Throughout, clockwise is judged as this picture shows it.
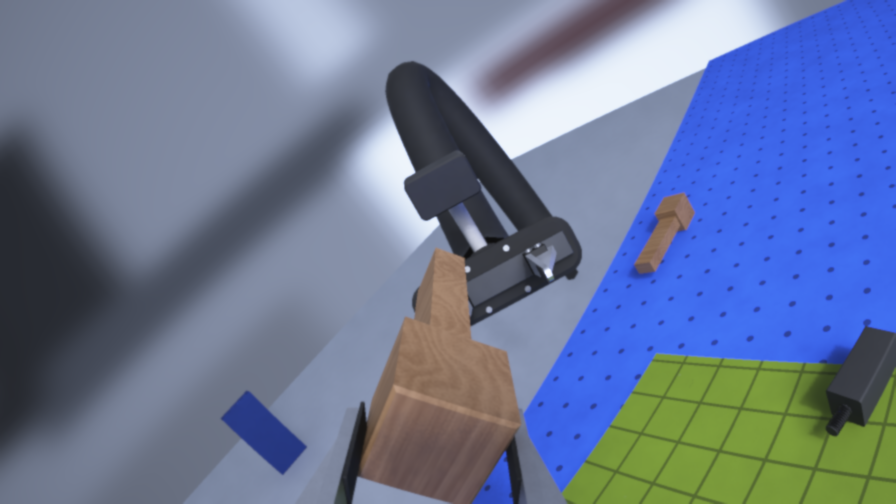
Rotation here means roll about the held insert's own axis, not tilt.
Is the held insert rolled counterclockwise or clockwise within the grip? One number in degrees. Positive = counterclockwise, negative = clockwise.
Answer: -22
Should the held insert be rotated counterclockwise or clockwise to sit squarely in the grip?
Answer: Counterclockwise
